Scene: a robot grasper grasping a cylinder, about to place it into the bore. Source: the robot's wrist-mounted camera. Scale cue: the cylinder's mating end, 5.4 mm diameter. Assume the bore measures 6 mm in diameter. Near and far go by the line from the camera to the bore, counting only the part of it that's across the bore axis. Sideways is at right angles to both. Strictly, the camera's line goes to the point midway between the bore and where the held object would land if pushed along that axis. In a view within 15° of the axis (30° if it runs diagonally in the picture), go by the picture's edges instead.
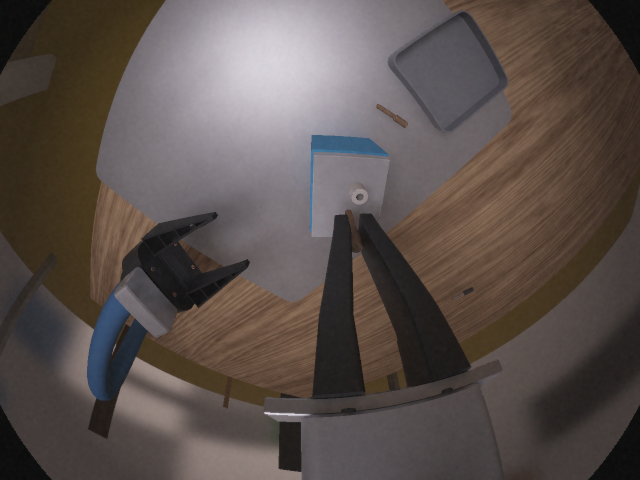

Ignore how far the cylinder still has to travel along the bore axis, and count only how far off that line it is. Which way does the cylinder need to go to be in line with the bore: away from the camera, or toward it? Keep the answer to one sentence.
It needs to go toward the camera.
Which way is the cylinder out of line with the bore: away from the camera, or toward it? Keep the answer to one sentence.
It is out of line away from the camera.
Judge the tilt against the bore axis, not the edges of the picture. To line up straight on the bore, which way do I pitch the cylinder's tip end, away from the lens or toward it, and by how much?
Away from the lens, 5°
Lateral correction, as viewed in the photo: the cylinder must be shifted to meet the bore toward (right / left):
Right
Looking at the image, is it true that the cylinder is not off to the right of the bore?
Yes
